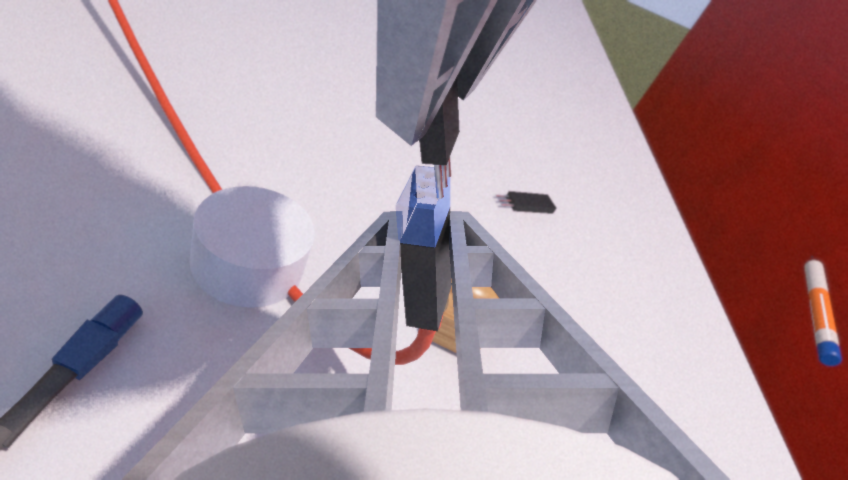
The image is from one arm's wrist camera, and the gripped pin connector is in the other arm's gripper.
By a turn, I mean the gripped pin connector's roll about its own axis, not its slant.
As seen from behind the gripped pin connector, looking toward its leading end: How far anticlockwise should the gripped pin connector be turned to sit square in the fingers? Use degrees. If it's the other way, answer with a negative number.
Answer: -20
